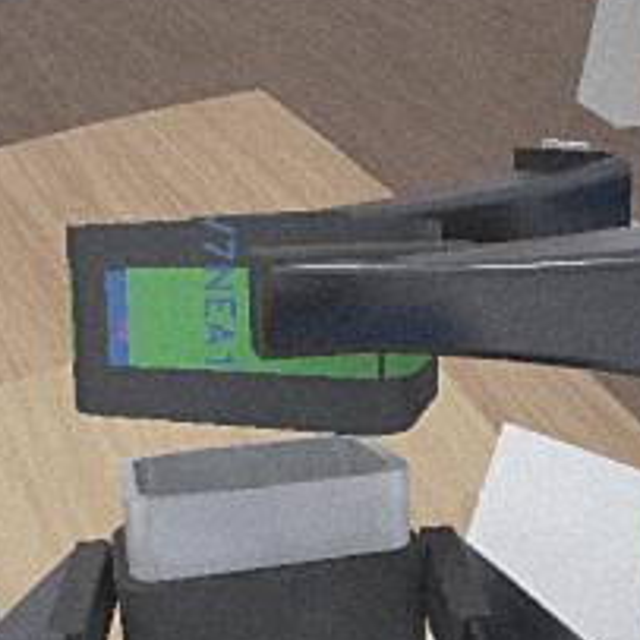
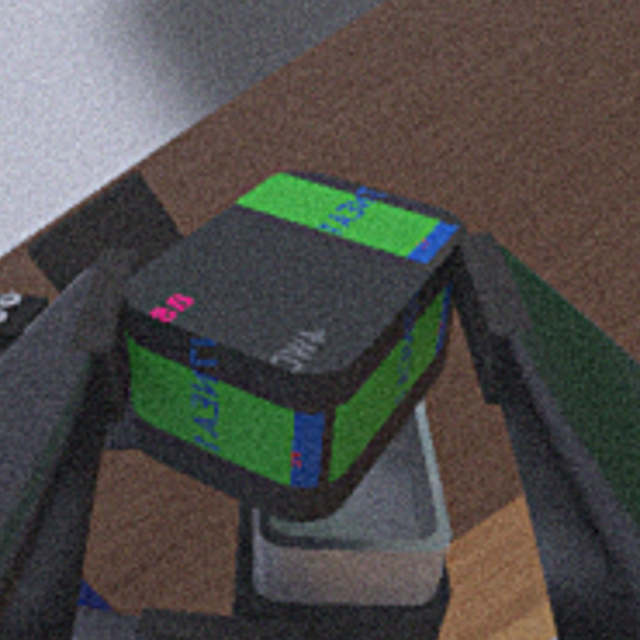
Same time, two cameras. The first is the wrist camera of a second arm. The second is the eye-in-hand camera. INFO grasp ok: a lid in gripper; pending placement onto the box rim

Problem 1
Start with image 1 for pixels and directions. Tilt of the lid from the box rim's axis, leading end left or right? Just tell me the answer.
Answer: left

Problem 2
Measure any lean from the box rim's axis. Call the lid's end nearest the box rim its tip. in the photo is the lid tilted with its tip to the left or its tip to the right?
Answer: left

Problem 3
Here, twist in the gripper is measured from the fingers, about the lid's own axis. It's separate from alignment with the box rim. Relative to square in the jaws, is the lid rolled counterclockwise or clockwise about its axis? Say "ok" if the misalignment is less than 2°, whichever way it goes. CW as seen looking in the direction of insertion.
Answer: clockwise

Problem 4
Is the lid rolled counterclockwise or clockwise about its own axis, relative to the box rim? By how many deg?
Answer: 31° clockwise

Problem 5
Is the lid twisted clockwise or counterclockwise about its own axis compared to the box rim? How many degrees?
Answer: 31° clockwise

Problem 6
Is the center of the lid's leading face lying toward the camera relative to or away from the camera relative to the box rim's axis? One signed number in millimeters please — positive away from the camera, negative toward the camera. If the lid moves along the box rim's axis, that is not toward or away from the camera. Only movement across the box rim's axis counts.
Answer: -10

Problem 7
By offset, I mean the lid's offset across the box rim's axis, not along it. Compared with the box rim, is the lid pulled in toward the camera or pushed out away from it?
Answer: Pulled in

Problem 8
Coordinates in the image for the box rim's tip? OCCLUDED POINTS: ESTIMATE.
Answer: (255, 462)

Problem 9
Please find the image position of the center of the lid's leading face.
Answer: (261, 399)

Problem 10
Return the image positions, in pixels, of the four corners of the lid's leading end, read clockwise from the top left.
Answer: (57, 414), (164, 372), (443, 389), (403, 440)

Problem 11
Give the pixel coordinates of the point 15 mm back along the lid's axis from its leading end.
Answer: (260, 304)

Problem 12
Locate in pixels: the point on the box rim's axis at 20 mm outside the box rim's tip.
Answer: (246, 347)

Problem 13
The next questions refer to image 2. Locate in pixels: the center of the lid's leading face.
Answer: (298, 397)

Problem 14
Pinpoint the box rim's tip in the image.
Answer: (348, 456)

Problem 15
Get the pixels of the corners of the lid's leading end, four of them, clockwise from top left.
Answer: (116, 442), (284, 293), (456, 354), (318, 538)

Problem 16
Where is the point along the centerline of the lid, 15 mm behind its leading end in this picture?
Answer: (303, 325)

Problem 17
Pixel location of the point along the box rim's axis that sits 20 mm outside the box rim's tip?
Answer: (362, 364)

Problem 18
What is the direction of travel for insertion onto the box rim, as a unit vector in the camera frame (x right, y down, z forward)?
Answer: [-0.07, 0.89, 0.46]

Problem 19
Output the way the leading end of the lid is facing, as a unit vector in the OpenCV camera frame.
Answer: [-0.03, 0.86, 0.50]

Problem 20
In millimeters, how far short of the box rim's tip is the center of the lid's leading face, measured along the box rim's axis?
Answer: 13 mm

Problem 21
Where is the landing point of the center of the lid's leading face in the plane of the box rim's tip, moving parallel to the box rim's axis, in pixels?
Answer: (292, 453)

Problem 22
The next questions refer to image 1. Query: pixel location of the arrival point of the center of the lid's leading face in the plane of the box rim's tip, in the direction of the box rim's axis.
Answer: (267, 476)
